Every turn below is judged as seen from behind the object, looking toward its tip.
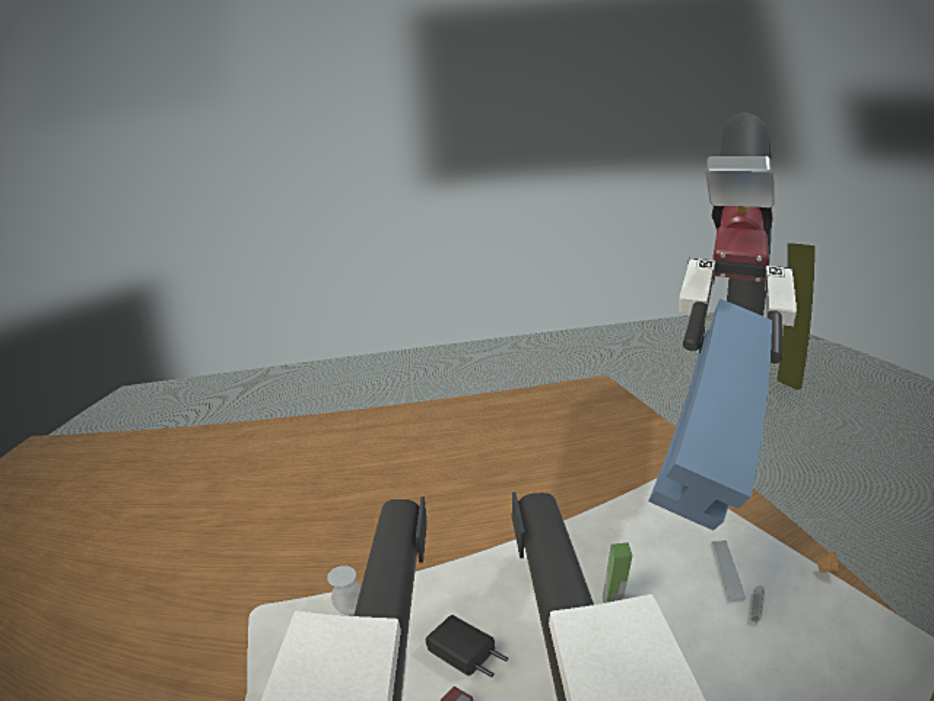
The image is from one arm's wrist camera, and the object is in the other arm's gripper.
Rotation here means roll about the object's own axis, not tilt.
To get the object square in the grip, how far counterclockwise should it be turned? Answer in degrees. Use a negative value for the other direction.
-16.6
